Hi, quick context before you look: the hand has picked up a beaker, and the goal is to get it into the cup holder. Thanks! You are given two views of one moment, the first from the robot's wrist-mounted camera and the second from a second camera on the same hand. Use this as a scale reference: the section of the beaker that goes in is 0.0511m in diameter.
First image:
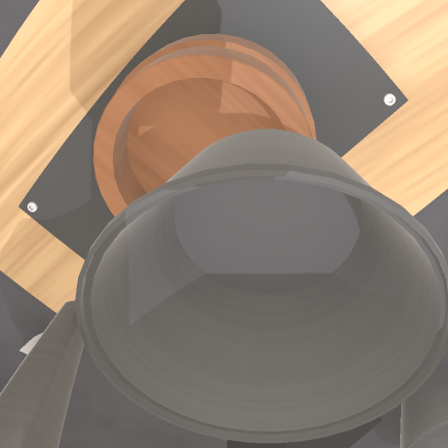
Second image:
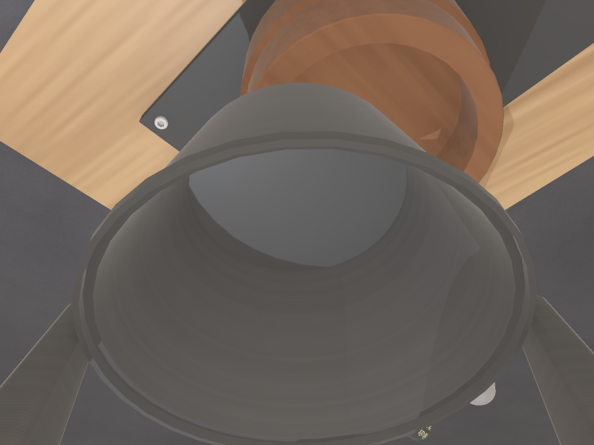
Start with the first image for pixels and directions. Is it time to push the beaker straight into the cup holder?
Not yet. Tilt the beaker's tail end 4° to the near side, pivoting on its leading end. Move the beaker 2.04 cm left. Then guide it straight in.
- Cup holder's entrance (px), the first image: (201, 168)
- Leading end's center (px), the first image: (267, 220)
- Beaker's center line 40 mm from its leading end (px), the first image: (265, 333)
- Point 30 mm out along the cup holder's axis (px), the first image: (187, 215)
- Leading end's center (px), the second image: (298, 189)
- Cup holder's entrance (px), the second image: (371, 145)
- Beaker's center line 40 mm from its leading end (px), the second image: (305, 322)
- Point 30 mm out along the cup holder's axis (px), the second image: (386, 217)
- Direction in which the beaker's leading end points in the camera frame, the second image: [-0.03, -0.61, 0.79]
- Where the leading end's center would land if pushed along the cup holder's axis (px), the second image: (297, 132)
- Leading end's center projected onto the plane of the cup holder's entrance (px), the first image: (266, 181)
